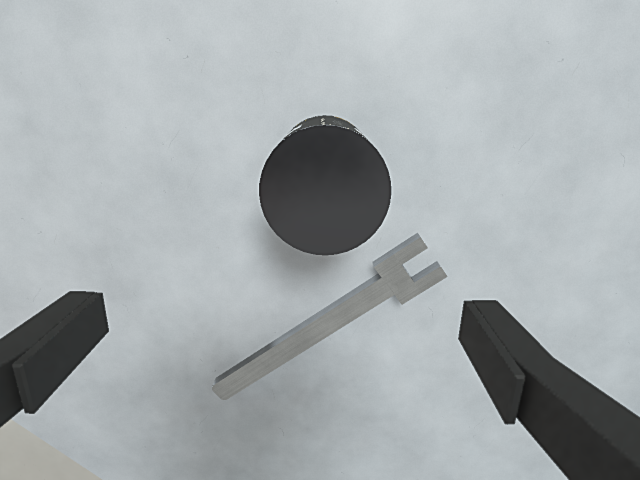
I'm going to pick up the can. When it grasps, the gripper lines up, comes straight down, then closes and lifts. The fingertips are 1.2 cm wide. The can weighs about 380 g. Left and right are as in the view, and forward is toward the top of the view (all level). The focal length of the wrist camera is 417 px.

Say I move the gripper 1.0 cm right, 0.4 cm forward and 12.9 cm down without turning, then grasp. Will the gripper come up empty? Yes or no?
No

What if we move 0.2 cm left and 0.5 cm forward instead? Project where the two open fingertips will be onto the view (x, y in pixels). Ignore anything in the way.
[97, 296] and [454, 304]

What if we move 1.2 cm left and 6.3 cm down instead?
[151, 238] and [385, 243]

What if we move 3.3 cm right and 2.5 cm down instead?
[241, 276] and [536, 282]

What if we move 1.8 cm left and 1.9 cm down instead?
[80, 282] and [386, 288]

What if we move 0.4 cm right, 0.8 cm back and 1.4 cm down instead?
[146, 312] and [456, 319]

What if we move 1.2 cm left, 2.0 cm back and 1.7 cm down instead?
[106, 338] and [401, 344]

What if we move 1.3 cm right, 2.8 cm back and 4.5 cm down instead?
[205, 317] and [450, 323]
